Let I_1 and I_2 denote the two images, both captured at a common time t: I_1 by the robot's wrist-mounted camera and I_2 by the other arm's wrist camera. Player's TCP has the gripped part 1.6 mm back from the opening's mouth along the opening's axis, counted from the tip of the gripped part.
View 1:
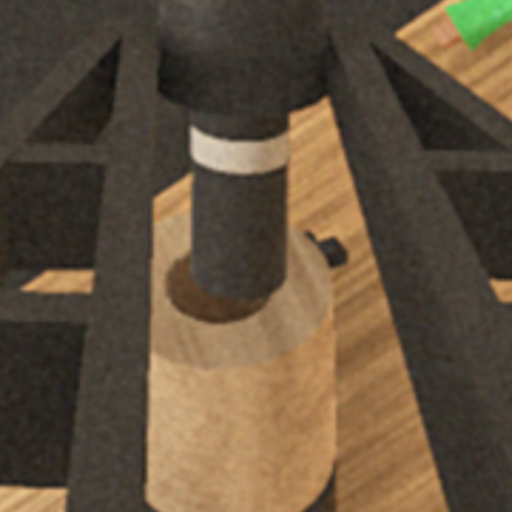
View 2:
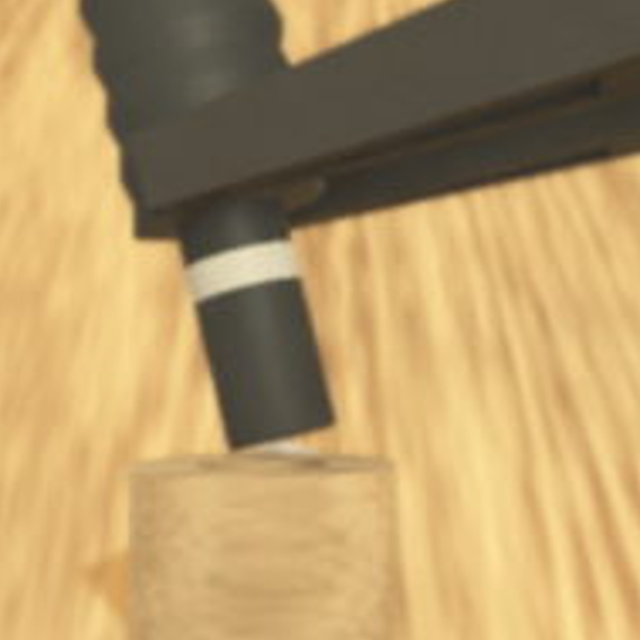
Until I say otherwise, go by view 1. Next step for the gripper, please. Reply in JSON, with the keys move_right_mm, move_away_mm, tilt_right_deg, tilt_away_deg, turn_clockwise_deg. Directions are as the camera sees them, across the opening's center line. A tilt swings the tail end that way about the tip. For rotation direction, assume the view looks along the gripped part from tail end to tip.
{"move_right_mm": -1.6, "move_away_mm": 1.2, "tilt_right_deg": -4, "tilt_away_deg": -14, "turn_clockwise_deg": 0}
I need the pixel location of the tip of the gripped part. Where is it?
(238, 276)
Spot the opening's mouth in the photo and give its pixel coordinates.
(219, 282)
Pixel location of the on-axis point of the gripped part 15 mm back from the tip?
(241, 95)
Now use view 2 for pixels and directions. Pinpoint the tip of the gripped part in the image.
(283, 438)
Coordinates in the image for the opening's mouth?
(261, 463)
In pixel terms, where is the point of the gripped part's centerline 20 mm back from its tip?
(214, 156)
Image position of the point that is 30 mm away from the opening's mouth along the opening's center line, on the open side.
(256, 9)
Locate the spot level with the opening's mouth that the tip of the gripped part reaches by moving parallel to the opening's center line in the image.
(283, 461)
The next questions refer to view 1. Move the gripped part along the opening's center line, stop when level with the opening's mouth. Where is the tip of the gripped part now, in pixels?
(239, 292)
